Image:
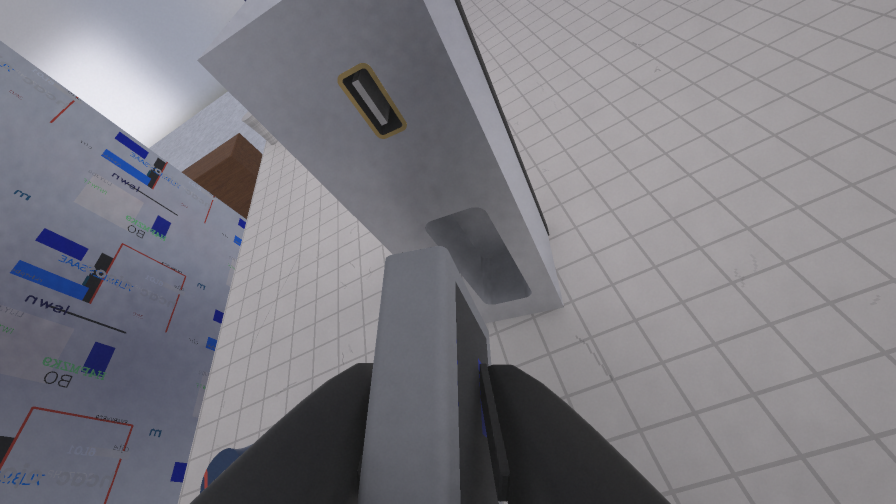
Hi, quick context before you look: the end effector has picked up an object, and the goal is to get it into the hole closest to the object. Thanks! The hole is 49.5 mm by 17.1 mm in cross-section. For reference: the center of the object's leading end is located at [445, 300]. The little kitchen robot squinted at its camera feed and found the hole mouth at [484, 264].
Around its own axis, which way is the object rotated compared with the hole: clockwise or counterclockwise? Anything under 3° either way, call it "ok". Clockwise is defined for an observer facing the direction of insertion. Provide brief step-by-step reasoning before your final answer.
Across its leading end, its midline runs from [419, 304] to [471, 296]
Matched to the hole, that would run from [421, 306] to [470, 294]
So it's rolled about 9° clockwise
So: clockwise

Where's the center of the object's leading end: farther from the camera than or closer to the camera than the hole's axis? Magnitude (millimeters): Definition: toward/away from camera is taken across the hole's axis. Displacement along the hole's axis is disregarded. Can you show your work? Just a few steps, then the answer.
Leading end at [445, 300], hole at [484, 264]
Gap along the axis ≈ 15.3 mm
Pushed straight in, it lands at [445, 254]
Its miss has a component of 12.3 px closer to the camera
Scale that way ≈ 1.97 px/mm
Offset = 12.3 / 1.97 = 6.2 mm
So: 6.2 mm closer

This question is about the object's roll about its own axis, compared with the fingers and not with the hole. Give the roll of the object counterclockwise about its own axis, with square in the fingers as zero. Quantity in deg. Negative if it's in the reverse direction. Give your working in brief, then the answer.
Across its leading end, its midline runs from [419, 304] to [471, 296]
Square in the fingers, that would run from [417, 300] to [472, 300]
So it's rolled about 19° counterclockwise
So: 19
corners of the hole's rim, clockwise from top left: [420, 224], [481, 203], [534, 295], [487, 306]
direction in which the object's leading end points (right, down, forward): [0.01, -0.81, 0.59]
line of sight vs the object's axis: 61°
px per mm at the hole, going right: 3.3
